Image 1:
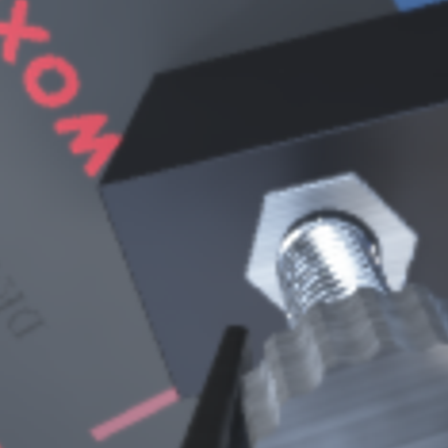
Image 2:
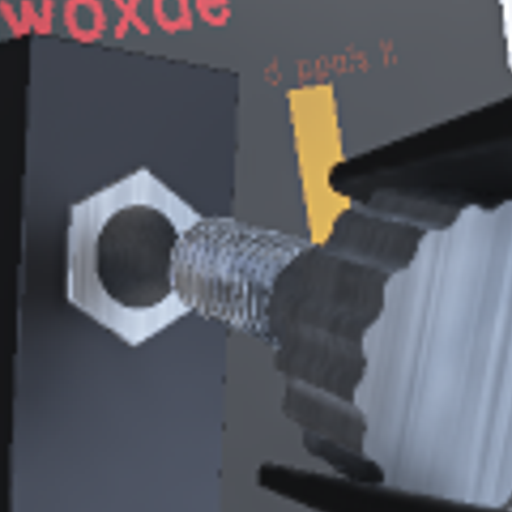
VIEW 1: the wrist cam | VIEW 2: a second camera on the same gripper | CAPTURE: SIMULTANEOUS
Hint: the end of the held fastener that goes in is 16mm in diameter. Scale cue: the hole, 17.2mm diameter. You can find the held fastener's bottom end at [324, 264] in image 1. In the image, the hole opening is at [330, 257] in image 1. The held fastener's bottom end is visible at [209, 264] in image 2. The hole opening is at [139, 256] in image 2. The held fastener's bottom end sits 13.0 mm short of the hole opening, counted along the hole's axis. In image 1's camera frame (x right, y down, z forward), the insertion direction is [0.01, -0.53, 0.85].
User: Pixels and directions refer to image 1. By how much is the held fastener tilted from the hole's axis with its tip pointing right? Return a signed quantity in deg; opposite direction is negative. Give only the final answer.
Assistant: -12
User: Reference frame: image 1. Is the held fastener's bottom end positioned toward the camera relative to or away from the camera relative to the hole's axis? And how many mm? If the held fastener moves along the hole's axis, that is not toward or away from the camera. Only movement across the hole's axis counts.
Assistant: 4.7 mm toward
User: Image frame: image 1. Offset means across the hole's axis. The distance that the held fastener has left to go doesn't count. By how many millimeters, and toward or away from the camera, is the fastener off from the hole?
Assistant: 4.7 mm toward the camera.
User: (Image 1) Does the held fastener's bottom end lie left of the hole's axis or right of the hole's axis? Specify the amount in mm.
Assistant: 0.8 mm left
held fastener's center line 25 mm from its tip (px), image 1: [352, 340]
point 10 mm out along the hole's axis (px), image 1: [327, 283]
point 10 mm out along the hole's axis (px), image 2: [174, 256]
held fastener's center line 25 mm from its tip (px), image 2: [302, 297]
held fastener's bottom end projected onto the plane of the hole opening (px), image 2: [163, 264]
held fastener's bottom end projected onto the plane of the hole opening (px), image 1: [328, 230]
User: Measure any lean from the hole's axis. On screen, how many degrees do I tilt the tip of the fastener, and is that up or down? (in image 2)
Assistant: 11°, down
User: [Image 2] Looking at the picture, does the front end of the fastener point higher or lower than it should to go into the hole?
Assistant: higher
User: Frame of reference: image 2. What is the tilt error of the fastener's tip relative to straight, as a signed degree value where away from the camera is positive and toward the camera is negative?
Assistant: +5°
